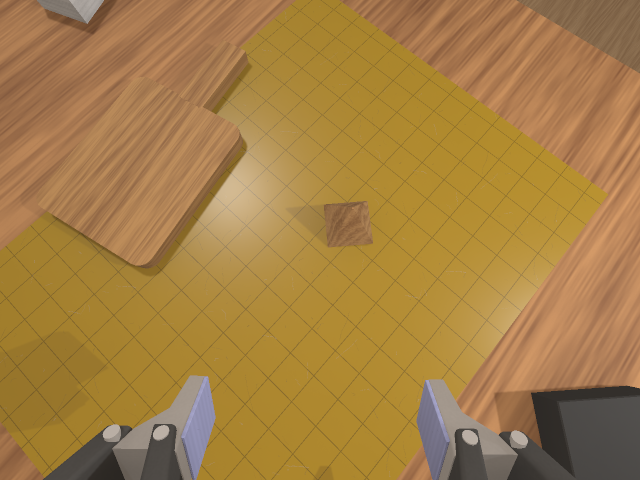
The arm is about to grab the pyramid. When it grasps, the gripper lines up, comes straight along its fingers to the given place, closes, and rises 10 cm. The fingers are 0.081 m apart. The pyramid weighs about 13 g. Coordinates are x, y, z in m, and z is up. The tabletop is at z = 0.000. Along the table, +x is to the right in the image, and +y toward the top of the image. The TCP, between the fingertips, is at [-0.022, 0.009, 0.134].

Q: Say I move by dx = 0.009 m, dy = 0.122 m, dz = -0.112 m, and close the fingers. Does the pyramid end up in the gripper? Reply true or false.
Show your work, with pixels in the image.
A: Open fingertips: [278, 202] and [378, 204]
Their height above the table: 0.022 m
Way in: clear.
The fingers overlap it by 0.021 m from their tips.
Width at the pads: 0.024 m
Once gripped, the pads press on it about 25° from head-on.
Weight: about 13 g
Center of mass: [349, 220]
The pads can hold that.
Answer: true

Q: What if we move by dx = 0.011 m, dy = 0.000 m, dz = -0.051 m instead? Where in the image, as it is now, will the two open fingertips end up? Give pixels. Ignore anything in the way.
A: [262, 376] and [412, 379]

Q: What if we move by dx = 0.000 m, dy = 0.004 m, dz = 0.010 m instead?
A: [204, 392] and [428, 395]

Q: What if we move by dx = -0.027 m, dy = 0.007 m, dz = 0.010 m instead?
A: [130, 382] and [353, 385]

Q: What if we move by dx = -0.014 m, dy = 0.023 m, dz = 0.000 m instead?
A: [181, 335] and [381, 338]

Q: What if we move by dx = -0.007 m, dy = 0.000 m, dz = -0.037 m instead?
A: [221, 381] and [383, 383]

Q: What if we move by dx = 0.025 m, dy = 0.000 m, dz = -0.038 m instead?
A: [285, 380] and [446, 383]

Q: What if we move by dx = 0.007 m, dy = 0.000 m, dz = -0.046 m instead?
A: [252, 378] and [407, 380]

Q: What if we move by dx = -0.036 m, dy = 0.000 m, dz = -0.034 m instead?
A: [159, 382] and [325, 385]
